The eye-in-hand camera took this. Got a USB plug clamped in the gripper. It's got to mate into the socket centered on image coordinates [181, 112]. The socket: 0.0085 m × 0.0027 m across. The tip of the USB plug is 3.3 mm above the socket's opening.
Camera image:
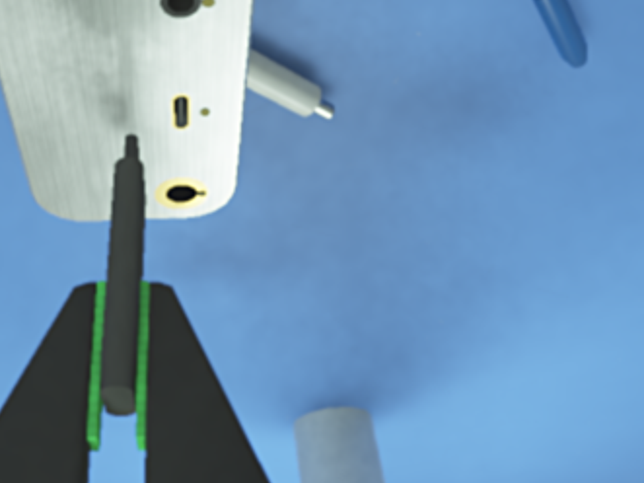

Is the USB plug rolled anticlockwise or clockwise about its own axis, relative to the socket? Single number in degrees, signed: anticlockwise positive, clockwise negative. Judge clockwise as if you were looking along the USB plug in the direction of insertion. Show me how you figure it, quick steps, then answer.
Across its tip, its midline runs from [125, 147] to [139, 147]
Matched to the socket, that would run from [125, 147] to [139, 147]
So it's rolled about 0°
Answer: 0
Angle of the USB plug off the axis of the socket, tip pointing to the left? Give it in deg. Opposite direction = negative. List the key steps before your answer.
Tip at [132, 147]
30 mm back along its center line: [124, 298]
If it were straight, that would be at [136, 297]
The difference has a component of 11.9 px to the left
At about 6.48 px/mm, that's 11.9 / 6.48 = 1.8 mm
Its tail end leans asin(1.8 / 30) = 3° that way, so its tip points to the right
Answer: -3
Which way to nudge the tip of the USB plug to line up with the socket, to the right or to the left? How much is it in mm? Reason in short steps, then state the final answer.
Tip at [132, 147], socket at [181, 112]
Gap along the axis ≈ 3.3 mm
Pushed straight in, it lands at [132, 133]
Its miss has a component of 49.9 px to the left
Scale that way ≈ 5.67 px/mm
Offset = 49.9 / 5.67 = 8.8 mm
Answer: 8.8 mm right
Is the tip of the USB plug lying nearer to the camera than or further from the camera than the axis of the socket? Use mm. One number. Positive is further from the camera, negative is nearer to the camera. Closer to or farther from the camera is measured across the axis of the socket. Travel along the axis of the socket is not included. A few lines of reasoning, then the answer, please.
Tip at [132, 147], socket at [181, 112]
Gap along the axis ≈ 3.3 mm
Pushed straight in, it lands at [132, 133]
Its miss has a component of 19.7 px further from the camera
Scale that way ≈ 3.82 px/mm
Offset = 19.7 / 3.82 = 5.2 mm
Answer: 5.2
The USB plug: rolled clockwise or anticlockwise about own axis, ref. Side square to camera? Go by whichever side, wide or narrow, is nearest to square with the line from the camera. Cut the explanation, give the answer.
anticlockwise
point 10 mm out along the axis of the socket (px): [184, 156]
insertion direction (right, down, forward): [-0.08, -0.83, 0.55]
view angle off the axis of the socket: 47 degrees
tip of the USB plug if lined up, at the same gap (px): [182, 126]
